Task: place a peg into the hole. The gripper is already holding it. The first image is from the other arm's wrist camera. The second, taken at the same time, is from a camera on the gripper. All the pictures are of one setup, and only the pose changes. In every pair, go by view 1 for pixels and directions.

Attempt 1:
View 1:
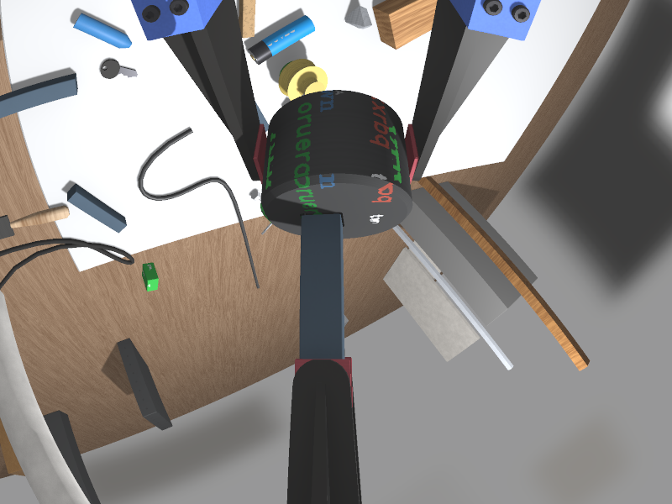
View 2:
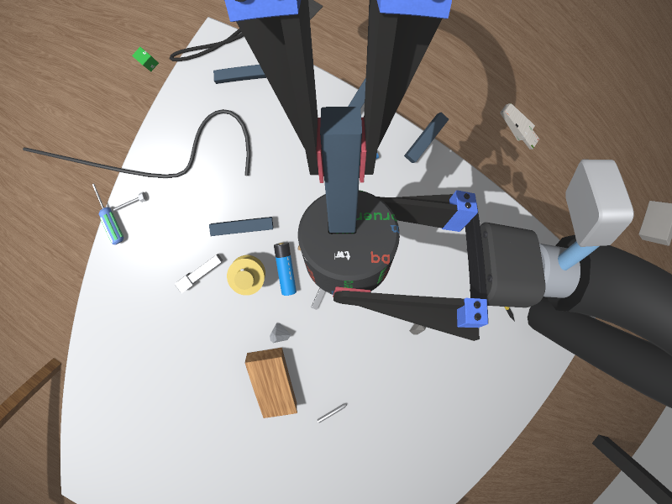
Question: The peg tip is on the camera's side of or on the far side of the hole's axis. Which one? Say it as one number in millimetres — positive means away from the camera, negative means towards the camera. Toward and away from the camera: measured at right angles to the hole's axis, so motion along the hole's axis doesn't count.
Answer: 0

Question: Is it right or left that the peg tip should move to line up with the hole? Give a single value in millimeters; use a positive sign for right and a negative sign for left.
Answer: 0

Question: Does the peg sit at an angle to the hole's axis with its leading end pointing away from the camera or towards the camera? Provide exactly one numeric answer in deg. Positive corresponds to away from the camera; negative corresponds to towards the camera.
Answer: 0

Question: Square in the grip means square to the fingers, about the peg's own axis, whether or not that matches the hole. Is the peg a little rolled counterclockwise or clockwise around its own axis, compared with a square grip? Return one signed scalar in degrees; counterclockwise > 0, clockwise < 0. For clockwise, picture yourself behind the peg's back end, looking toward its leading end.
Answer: 0
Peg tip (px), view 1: (322, 221)
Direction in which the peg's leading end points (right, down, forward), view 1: [-0.01, -0.96, 0.28]

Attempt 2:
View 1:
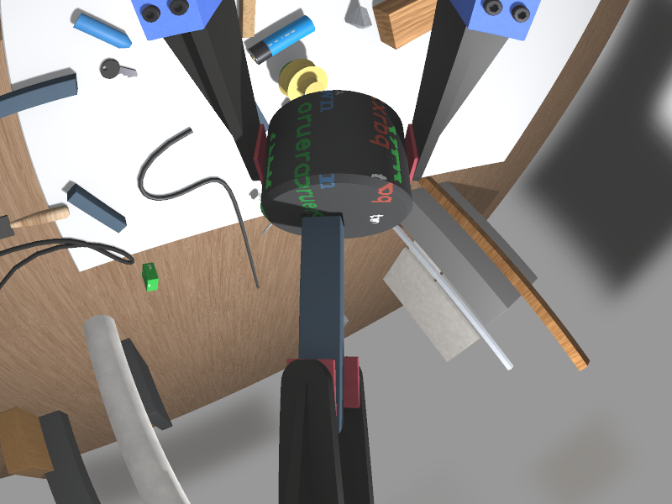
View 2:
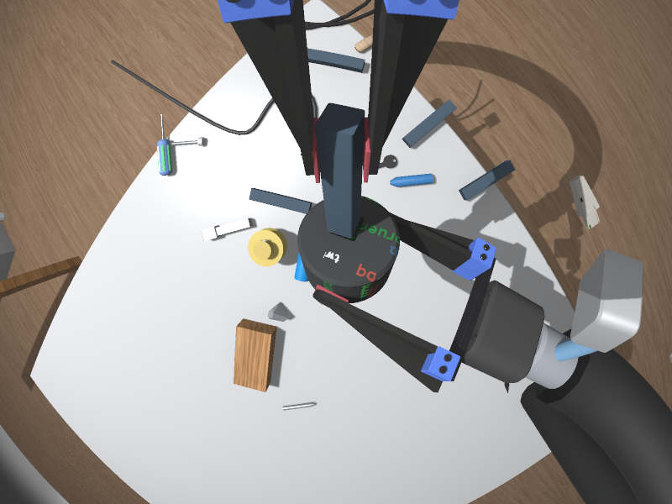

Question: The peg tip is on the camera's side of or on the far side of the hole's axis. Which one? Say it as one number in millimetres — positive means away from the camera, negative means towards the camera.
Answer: 2

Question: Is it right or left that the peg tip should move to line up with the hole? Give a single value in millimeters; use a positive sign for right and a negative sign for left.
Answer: 0

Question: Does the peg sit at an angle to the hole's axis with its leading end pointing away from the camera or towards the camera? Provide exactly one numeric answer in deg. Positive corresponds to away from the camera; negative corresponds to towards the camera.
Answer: -2

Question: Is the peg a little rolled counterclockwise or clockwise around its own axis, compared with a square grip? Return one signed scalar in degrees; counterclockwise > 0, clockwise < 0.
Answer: -20
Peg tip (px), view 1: (323, 223)
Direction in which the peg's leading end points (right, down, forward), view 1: [0.00, -0.97, 0.25]

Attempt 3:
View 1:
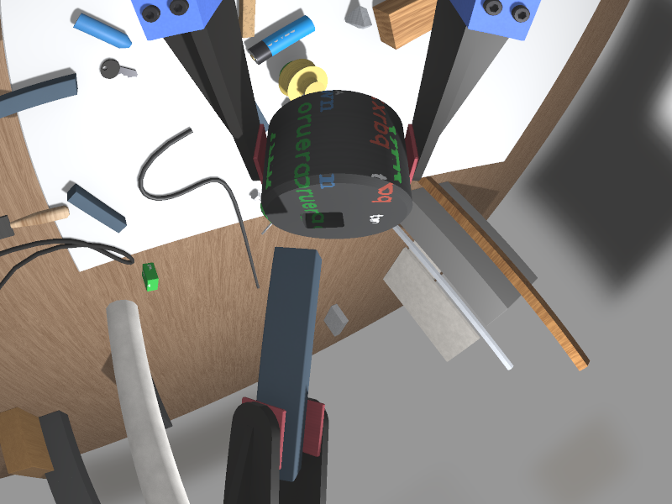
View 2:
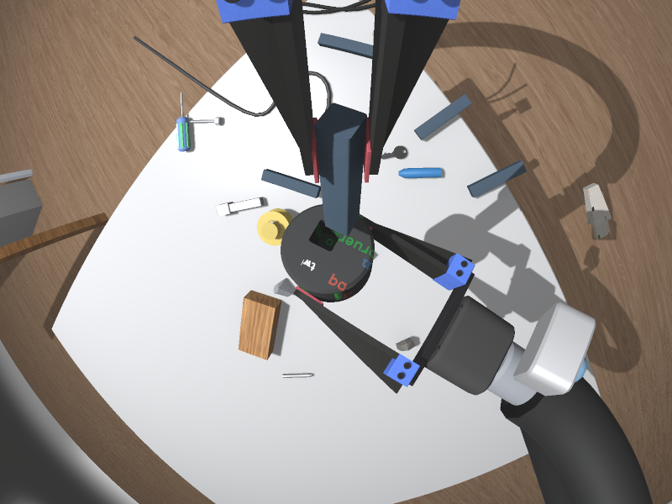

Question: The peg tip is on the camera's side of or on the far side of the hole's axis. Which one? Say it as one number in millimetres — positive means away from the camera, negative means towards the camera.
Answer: -7

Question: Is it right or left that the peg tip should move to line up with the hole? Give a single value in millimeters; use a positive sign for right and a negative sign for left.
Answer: 9

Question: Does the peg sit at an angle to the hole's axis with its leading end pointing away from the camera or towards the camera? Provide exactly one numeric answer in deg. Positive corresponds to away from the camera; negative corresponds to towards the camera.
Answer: -1

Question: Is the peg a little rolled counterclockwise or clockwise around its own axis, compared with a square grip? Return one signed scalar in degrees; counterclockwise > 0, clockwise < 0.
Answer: -28
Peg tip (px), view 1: (299, 253)
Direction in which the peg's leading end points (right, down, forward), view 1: [0.09, -0.96, 0.26]

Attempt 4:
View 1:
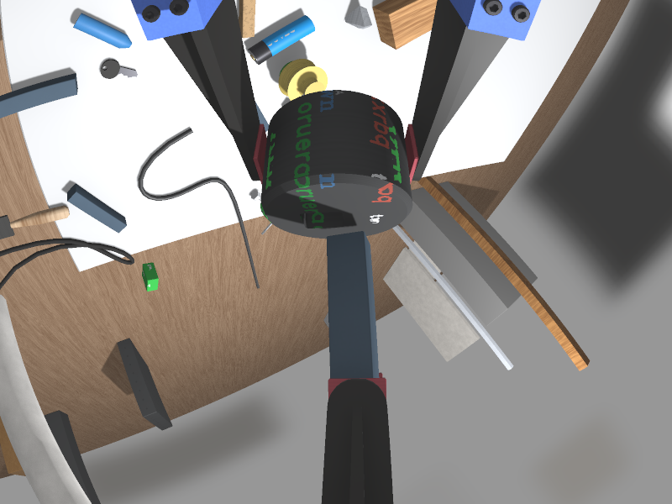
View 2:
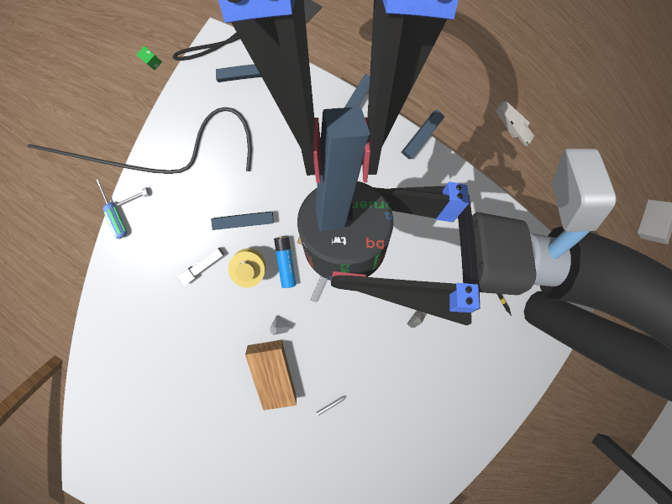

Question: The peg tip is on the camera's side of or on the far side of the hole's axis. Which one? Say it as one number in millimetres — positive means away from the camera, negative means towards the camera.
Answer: 5

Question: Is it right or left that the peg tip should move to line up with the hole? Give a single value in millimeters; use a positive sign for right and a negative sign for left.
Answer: -11

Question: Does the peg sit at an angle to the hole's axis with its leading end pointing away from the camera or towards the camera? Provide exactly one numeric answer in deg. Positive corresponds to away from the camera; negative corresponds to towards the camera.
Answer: 6

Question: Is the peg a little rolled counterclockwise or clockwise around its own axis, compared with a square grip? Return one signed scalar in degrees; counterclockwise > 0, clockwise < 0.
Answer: 11
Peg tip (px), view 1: (349, 241)
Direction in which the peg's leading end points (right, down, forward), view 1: [-0.03, -0.92, 0.39]

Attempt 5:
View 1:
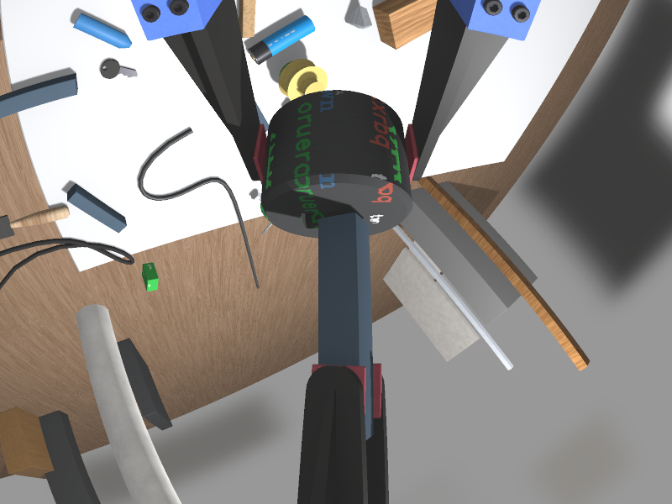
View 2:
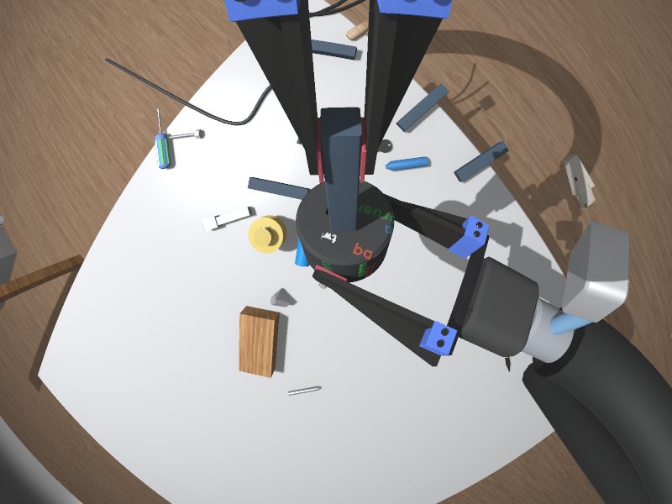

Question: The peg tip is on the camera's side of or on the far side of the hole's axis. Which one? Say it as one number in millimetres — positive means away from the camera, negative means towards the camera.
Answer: -5

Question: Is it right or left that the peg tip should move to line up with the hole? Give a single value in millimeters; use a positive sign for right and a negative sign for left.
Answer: -9

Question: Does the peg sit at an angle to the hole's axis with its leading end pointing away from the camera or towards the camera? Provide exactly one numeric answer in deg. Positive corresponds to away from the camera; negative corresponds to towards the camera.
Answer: 0

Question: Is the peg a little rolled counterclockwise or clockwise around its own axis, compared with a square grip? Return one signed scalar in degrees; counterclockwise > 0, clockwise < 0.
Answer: 0
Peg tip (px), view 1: (344, 222)
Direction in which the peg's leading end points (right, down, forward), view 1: [-0.01, -0.96, 0.28]

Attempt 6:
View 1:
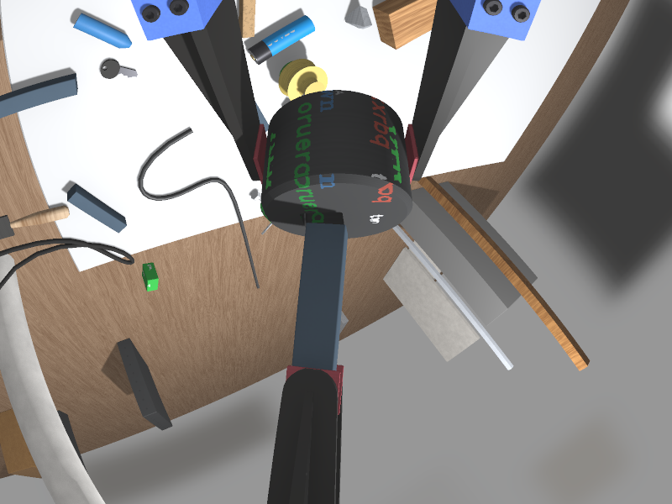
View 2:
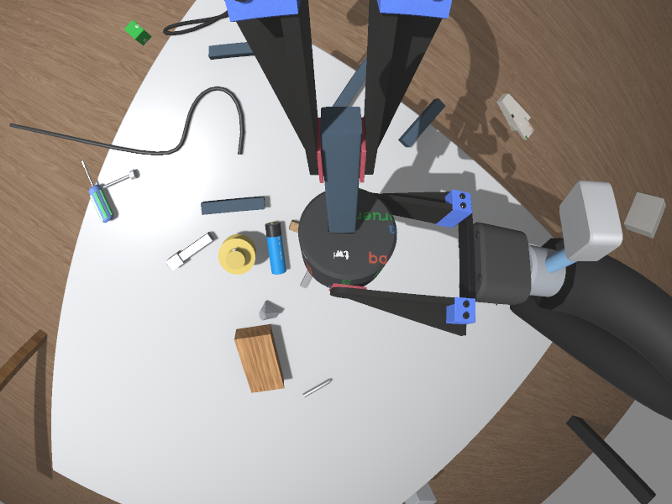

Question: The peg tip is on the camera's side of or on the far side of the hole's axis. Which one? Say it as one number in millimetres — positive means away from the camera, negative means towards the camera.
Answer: 0

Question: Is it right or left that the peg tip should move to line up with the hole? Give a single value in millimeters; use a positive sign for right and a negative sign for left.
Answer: -2

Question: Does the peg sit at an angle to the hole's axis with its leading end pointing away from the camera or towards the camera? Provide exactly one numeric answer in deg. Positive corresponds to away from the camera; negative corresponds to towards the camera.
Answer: -4

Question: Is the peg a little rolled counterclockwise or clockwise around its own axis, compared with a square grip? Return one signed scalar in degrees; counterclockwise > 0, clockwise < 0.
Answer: 0
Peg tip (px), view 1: (327, 229)
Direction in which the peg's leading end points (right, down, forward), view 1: [0.09, -0.97, 0.21]
